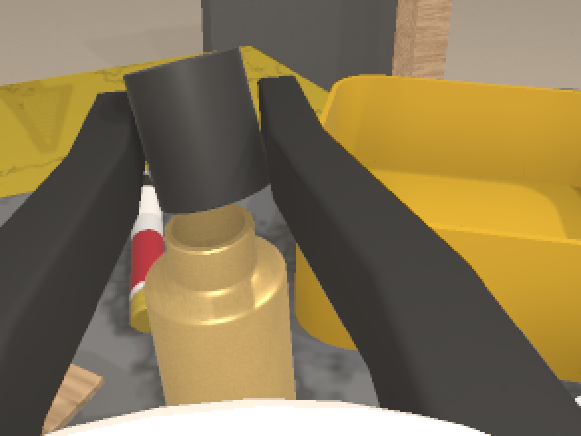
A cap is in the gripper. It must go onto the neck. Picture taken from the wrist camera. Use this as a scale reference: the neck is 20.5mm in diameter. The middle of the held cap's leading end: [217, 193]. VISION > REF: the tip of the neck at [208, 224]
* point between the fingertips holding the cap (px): [201, 116]
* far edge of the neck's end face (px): [205, 201]
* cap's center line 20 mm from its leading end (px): [194, 109]
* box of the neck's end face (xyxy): [165, 201, 251, 251]
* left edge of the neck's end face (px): [165, 231]
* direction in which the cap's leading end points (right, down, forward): [0.23, 0.96, 0.13]
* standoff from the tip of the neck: 6.0 mm
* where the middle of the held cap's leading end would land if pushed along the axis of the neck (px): [219, 214]
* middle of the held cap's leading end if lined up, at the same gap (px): [205, 202]
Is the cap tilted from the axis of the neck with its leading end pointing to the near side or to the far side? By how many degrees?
18° to the near side
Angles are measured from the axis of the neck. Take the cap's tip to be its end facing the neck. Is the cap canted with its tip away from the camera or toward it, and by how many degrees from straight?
Tip toward the camera, 18°
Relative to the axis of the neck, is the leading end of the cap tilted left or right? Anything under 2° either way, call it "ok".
right
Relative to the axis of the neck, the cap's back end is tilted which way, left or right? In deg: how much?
7° left
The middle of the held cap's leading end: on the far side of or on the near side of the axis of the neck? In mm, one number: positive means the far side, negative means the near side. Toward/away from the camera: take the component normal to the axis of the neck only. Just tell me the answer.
3.3
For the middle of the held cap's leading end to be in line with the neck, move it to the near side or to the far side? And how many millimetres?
3.3 mm to the near side
